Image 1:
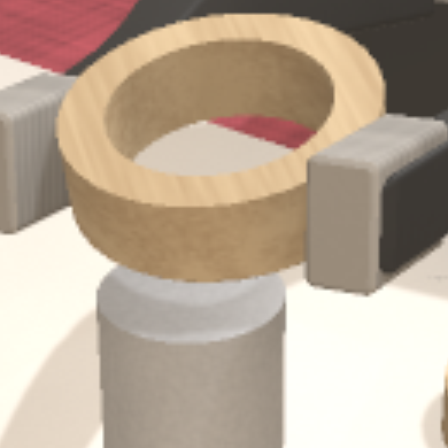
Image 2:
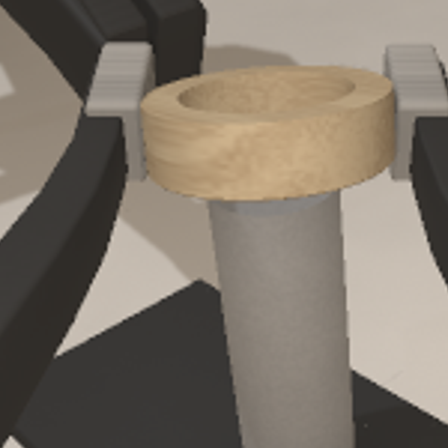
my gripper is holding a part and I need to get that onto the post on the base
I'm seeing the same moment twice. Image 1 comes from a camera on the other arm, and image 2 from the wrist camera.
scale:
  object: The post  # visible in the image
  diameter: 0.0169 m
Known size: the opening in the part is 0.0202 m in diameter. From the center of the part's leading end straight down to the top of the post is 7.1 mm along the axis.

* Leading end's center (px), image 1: (228,181)
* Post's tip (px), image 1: (190,292)
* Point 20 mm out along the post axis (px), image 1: (186,84)
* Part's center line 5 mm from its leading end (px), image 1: (222,135)
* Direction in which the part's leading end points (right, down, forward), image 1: [0.17, 0.68, 0.72]
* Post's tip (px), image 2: (272,181)
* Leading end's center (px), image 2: (271,160)
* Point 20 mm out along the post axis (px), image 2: (257,31)
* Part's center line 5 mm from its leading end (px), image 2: (268,118)
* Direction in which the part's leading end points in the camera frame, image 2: [0.07, 0.97, 0.25]
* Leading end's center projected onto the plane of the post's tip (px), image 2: (276,213)
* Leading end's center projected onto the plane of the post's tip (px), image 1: (228,251)

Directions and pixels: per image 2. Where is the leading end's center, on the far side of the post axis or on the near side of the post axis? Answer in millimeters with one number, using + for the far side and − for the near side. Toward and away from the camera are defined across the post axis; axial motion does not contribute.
-8.0

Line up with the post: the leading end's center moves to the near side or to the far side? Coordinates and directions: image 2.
Far side

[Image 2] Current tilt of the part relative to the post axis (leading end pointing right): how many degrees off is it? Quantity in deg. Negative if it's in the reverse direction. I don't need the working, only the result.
-1

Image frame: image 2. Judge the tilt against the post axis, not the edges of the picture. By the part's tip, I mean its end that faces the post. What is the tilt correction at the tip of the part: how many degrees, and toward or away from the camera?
11° away from the camera

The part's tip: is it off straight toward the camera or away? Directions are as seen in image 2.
Toward, by 11°.

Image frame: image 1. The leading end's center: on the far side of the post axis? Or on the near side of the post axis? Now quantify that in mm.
Far side, 7.2 mm

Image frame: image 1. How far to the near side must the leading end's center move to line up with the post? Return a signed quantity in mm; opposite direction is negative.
+7.2

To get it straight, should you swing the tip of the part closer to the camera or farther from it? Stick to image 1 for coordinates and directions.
closer

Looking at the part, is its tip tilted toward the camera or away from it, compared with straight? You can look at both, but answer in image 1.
away

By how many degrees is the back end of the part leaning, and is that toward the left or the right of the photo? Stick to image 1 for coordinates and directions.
6°, toward the left.

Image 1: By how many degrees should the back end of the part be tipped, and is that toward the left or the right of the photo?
6°, toward the right.
